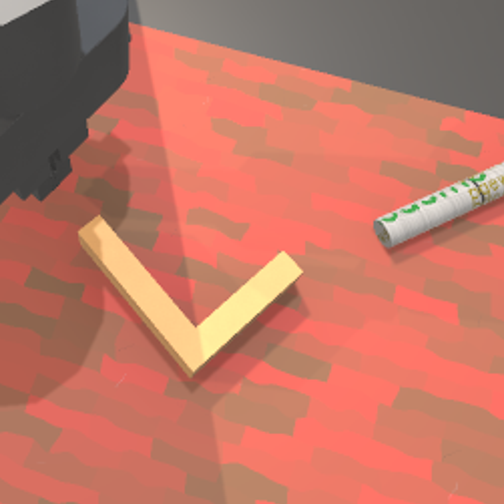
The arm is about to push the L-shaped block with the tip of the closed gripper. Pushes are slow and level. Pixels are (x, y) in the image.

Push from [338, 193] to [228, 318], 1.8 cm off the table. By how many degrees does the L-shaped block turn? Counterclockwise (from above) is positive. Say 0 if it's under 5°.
-27
